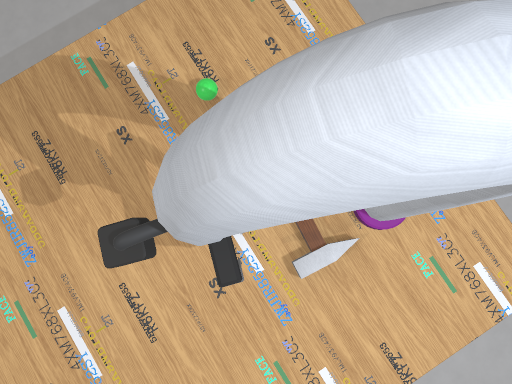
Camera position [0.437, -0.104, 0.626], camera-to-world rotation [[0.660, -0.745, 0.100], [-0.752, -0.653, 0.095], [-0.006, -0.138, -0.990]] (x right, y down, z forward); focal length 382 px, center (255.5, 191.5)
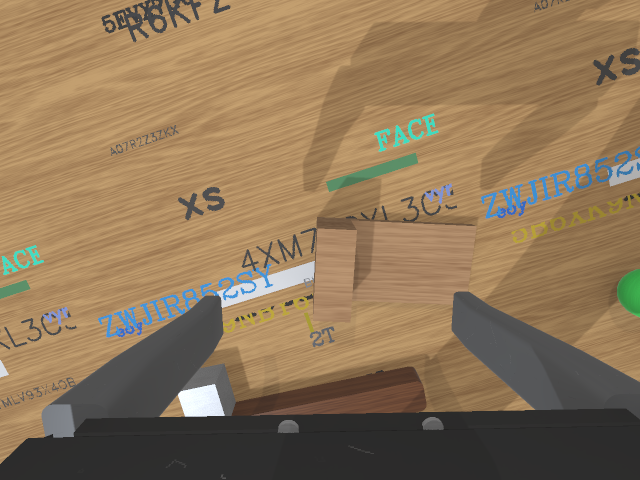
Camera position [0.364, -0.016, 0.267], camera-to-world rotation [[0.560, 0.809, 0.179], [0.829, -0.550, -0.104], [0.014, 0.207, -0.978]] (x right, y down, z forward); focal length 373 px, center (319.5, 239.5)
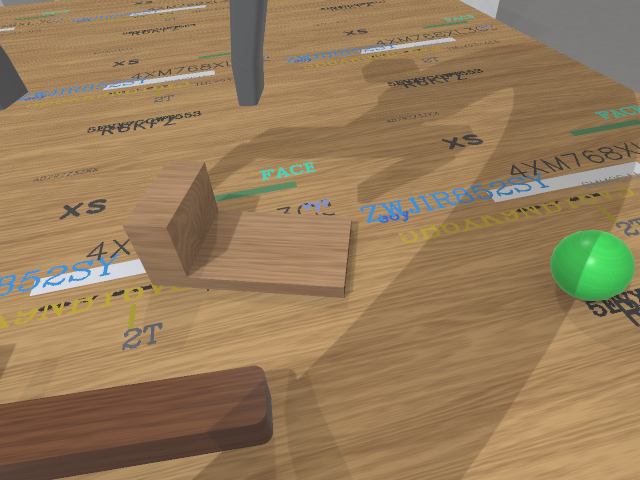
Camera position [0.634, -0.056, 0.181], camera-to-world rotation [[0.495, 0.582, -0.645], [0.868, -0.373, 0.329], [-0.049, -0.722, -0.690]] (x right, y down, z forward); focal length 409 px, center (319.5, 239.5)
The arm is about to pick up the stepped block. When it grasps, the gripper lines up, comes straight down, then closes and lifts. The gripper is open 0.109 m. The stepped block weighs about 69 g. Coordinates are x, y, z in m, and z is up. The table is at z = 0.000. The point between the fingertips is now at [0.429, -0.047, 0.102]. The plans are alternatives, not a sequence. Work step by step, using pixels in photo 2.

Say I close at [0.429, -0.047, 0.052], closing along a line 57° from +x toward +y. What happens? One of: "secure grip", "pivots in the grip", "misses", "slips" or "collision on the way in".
Open fingertips: [242, 282] and [422, 279]
Their height above the table: 0.052 m
Way in: clear.
Between the pads: nothing. They close 0.004 m short of it.
Answer: misses

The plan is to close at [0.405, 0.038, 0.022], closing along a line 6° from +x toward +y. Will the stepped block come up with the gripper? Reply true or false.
Open fingertips: [365, 99] and [467, 229]
Their height above the table: 0.022 m
Way in: clear.
Between the pads: nothing. They close 0.013 m short of it.
Answer: false

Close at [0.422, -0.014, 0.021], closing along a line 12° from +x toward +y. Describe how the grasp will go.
Open fingertips: [306, 175] and [420, 285]
Their height above the table: 0.021 m
Way in: clear.
The fingers overlap it by 0.026 m from their tips.
They only catch its edge, so the first finger pushes it aside.
Answer: A finger catches its edge, and pushes it aside.
